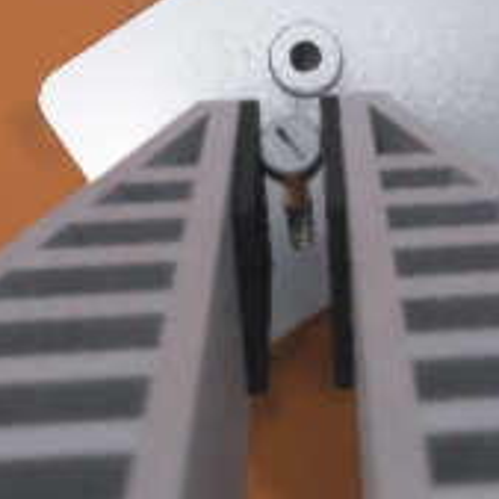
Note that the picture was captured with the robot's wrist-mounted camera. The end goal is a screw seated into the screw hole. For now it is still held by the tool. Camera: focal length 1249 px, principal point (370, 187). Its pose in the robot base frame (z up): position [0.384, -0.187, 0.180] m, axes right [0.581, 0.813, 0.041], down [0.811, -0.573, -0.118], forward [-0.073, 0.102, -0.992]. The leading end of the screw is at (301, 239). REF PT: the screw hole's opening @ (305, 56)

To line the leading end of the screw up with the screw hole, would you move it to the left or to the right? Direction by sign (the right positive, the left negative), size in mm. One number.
0.1
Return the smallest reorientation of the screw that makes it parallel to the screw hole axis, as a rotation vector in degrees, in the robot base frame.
[7, 12, 0]
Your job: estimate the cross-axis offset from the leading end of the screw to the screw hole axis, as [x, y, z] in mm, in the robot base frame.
[-17.9, 13.0, 0.0]
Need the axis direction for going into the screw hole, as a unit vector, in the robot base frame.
[0.00, 0.00, -1.00]
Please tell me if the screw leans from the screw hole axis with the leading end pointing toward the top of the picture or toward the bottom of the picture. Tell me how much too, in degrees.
Down, 14°
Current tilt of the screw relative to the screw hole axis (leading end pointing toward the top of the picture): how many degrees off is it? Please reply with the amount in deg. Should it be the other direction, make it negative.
-14
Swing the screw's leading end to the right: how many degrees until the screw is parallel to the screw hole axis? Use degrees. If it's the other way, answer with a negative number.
-1
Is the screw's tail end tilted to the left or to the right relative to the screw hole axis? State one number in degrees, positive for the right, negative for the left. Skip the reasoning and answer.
-1
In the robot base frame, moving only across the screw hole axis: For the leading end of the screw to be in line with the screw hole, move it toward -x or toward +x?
-x
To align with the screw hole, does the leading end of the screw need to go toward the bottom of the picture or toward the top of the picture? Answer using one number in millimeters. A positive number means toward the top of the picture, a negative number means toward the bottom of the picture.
22.1
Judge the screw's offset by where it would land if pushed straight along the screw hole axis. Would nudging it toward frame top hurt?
No
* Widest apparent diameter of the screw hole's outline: 33 px
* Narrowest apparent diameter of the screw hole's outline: 32 px
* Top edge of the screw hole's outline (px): (305, 40)
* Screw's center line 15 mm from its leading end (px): (295, 188)
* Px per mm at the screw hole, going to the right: 8.6
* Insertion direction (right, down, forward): [-0.04, 0.12, 0.99]
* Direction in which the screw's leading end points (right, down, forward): [-0.01, 0.36, 0.93]
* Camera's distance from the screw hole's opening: 14.7 cm
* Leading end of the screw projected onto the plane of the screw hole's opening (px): (302, 246)
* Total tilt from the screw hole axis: 14°
